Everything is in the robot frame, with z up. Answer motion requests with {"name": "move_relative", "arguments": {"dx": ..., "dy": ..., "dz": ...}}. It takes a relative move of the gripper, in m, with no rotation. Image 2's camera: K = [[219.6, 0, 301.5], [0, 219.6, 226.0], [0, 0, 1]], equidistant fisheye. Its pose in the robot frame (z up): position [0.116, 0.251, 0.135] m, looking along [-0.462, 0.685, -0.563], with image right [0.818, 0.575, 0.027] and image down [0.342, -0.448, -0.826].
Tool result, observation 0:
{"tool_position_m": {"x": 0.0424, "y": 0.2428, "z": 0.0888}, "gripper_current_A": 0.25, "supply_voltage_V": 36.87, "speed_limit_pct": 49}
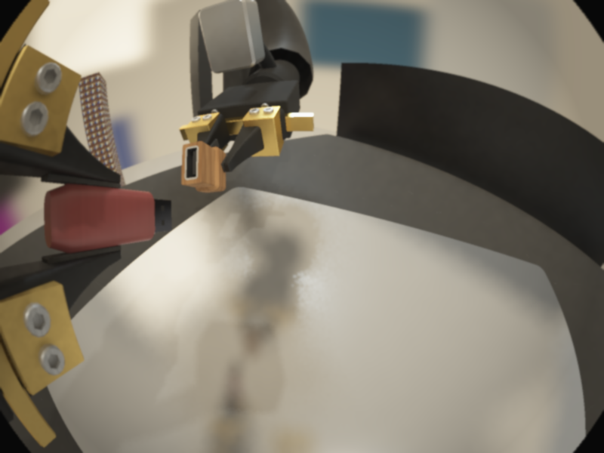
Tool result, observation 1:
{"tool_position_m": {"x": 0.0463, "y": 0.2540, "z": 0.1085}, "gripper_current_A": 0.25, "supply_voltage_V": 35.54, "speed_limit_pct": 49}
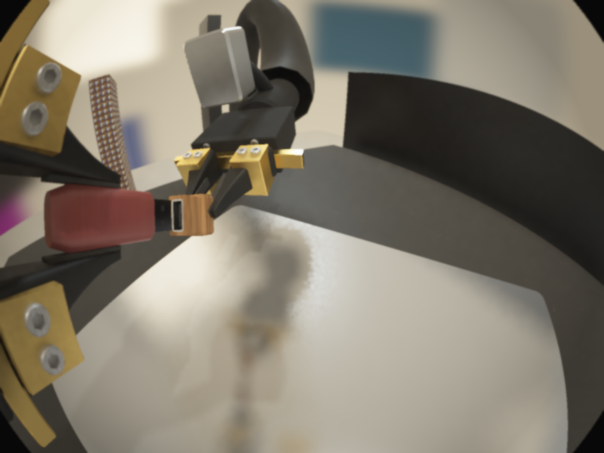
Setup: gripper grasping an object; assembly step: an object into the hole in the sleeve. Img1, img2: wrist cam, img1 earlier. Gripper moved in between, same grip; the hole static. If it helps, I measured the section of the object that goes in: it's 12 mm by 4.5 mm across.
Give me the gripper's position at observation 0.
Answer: {"x": 0.0424, "y": 0.2428, "z": 0.0888}

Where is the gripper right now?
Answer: {"x": 0.0463, "y": 0.2540, "z": 0.1085}

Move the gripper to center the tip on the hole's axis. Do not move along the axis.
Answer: {"name": "move_relative", "arguments": {"dx": 0.0000, "dy": 0.0000, "dz": 0.0000}}

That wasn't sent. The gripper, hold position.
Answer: {"name": "move_relative", "arguments": {"dx": 0.0000, "dy": 0.0000, "dz": 0.0000}}
